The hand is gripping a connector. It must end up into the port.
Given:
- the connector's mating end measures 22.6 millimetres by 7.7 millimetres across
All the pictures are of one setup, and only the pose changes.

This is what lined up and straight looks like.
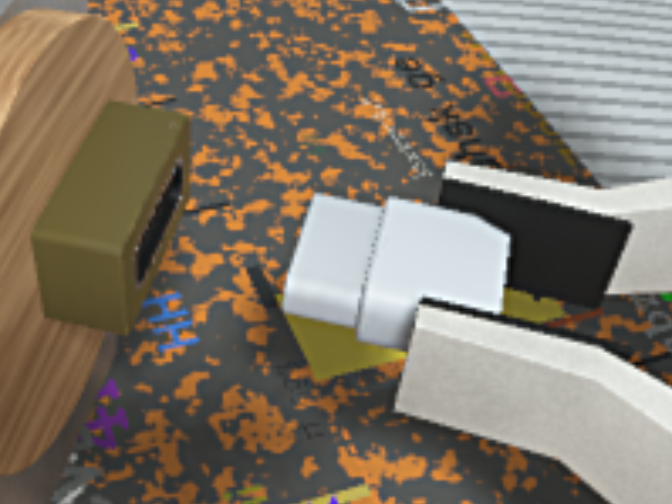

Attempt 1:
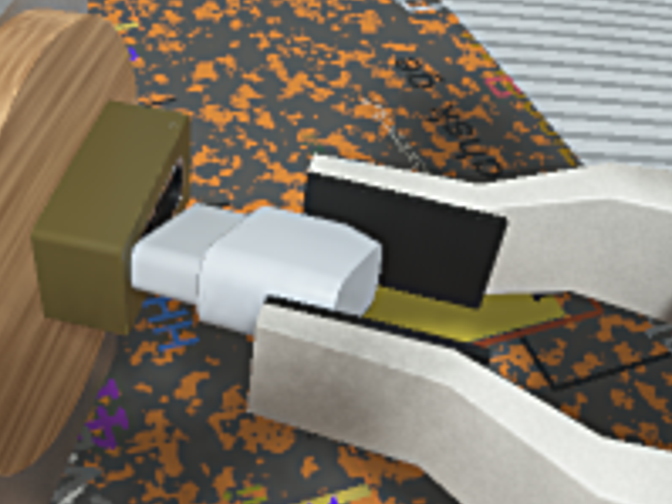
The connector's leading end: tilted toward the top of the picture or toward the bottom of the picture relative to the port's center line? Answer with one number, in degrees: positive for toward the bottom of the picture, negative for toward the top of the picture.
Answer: -2
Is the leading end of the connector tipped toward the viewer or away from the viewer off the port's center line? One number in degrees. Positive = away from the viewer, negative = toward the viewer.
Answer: 12
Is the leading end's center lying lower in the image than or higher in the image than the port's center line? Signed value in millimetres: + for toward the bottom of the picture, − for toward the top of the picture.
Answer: 3.3
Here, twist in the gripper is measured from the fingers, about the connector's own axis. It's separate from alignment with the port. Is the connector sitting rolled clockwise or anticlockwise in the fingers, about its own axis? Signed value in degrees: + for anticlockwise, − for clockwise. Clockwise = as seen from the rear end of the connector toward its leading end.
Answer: -21
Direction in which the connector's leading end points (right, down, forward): [-0.89, -0.27, 0.37]

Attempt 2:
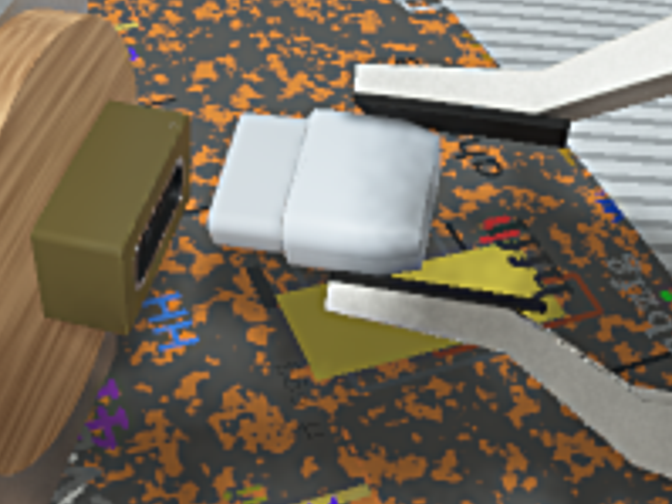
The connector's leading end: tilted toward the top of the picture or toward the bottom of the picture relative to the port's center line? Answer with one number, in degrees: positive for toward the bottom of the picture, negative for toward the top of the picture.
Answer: 4
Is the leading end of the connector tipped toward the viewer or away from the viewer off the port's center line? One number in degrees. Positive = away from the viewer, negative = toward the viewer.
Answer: 7
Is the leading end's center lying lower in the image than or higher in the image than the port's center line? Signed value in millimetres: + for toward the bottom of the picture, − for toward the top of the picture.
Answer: -9.1
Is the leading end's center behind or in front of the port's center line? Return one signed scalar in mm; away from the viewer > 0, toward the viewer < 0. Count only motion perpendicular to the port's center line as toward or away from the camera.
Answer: -1.1
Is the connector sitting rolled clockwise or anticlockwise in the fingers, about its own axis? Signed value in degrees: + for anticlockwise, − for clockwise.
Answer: -30
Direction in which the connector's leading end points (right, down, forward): [-0.94, -0.16, 0.29]

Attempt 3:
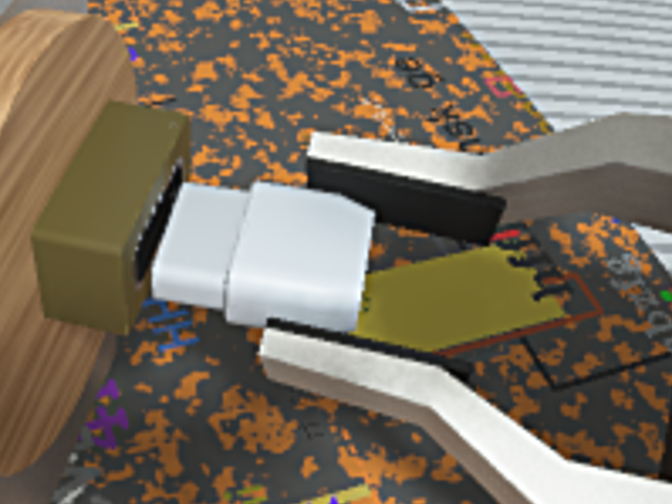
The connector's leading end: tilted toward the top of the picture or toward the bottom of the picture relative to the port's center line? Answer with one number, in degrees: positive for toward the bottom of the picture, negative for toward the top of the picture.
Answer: 3
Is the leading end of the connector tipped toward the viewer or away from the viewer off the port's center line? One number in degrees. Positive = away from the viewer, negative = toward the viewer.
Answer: -3
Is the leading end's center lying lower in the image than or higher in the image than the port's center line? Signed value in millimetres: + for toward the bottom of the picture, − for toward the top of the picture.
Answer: 2.4
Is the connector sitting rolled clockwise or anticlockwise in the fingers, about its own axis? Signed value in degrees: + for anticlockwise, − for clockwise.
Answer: -29
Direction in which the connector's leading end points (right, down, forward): [-0.98, -0.17, 0.12]

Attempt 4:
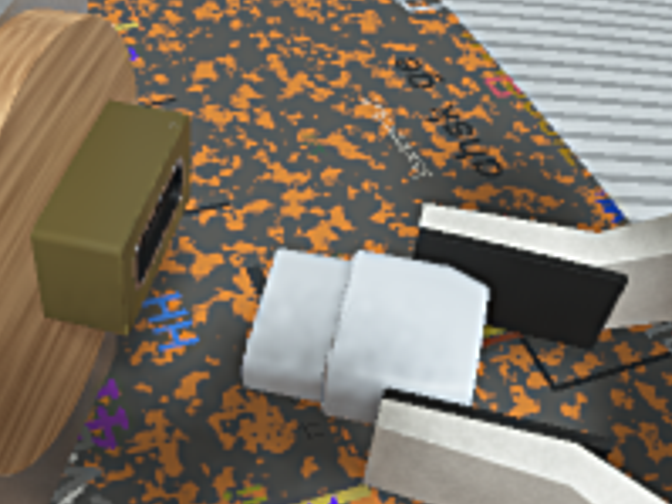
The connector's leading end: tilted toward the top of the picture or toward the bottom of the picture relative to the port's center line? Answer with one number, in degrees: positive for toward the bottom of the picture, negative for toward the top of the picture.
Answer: 2
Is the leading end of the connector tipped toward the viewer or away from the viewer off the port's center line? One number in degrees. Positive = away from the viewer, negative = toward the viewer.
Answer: 2
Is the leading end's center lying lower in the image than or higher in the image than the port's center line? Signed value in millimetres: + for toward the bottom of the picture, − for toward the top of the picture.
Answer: 10.8
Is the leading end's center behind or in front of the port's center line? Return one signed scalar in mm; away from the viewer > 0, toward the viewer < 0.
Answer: -11.3
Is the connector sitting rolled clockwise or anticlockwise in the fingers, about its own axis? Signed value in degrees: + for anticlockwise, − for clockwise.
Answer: -4
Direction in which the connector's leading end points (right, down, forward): [-0.96, -0.19, 0.21]

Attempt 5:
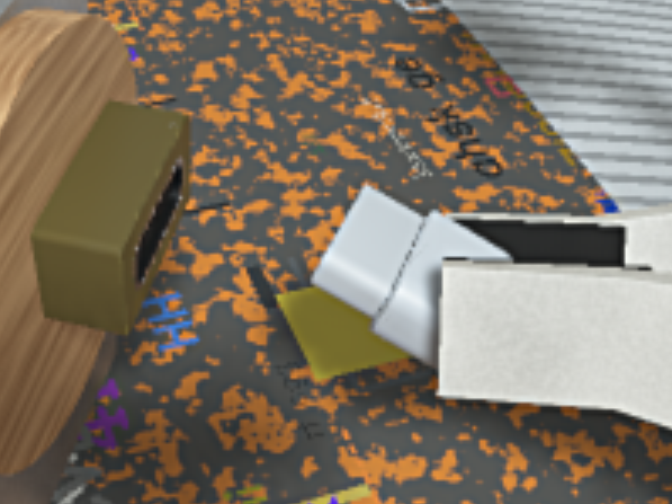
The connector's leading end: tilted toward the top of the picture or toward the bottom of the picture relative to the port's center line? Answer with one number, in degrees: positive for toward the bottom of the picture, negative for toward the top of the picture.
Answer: -18
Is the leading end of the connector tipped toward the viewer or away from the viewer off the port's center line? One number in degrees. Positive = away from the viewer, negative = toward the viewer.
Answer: -4
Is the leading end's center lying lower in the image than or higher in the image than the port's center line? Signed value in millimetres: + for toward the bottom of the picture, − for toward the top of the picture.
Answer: -4.3
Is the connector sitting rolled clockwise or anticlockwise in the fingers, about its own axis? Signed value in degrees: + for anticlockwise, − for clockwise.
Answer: 24
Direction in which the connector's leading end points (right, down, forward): [-0.87, -0.50, 0.05]

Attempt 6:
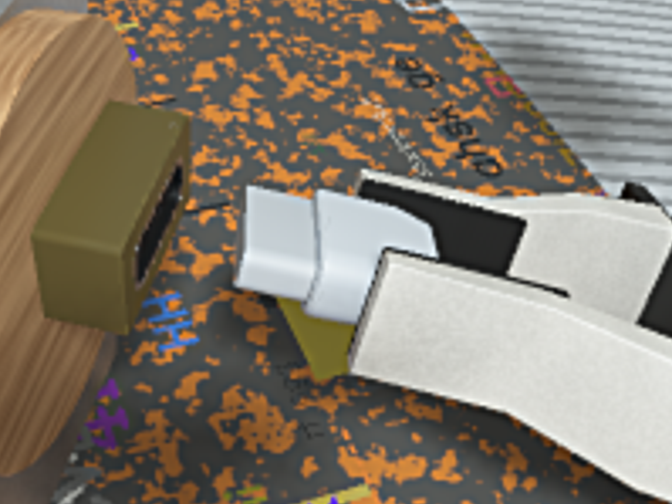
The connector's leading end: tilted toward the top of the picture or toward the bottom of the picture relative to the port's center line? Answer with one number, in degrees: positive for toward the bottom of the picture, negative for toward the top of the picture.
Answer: 0
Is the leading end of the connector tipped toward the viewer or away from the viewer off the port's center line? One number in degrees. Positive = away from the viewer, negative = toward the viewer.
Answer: -16
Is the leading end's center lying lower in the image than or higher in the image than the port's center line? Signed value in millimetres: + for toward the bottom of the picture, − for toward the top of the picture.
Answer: -0.7
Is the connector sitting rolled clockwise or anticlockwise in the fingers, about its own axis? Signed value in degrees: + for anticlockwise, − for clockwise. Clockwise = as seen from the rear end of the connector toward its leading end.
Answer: 7
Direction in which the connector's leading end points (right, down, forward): [-0.97, -0.19, -0.11]

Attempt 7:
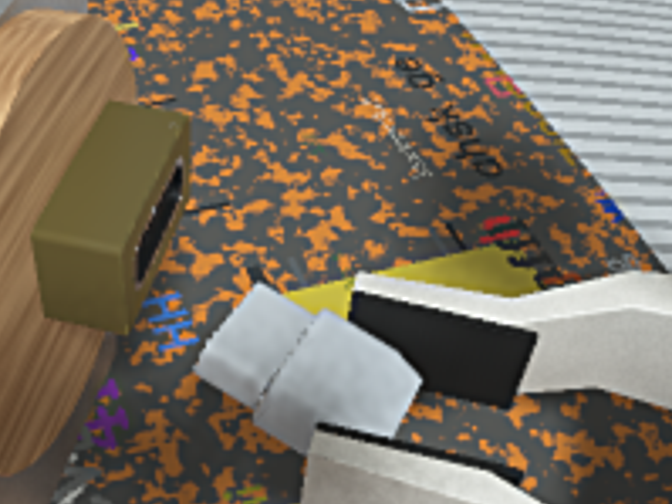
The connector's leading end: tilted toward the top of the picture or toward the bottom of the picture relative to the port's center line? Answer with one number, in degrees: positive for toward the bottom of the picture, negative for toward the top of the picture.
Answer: -18
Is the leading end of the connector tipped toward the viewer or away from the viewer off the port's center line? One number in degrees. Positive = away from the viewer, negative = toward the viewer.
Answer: 0
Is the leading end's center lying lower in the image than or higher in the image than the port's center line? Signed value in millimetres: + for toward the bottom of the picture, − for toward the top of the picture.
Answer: 14.1
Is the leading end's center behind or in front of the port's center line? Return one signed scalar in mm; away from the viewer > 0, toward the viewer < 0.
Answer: 5.0
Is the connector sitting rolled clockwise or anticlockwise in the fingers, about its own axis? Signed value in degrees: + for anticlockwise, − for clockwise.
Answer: -12
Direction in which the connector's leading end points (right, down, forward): [-0.85, -0.52, 0.12]
